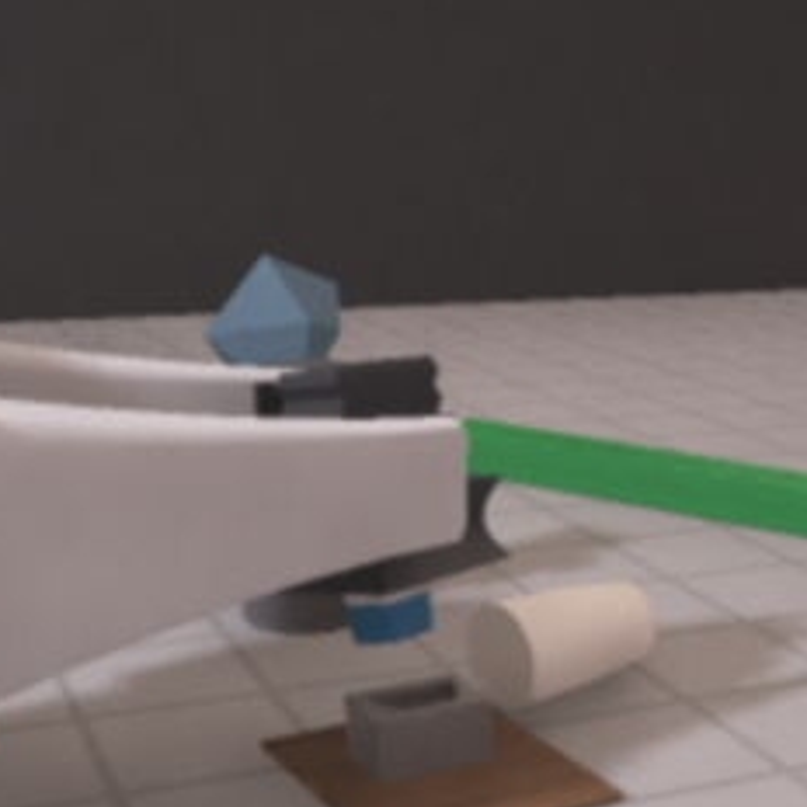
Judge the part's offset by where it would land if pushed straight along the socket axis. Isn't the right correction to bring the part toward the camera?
Yes
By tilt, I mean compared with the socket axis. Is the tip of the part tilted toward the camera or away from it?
toward
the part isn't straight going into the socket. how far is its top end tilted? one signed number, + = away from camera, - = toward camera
+7°
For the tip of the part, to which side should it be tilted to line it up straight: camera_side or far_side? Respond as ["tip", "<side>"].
["tip", "far_side"]
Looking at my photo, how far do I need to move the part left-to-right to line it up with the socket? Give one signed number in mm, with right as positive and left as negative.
+2.8 mm
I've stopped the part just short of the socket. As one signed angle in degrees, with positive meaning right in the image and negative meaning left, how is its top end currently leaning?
-6°
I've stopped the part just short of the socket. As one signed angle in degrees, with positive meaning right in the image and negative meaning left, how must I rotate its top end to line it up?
6°
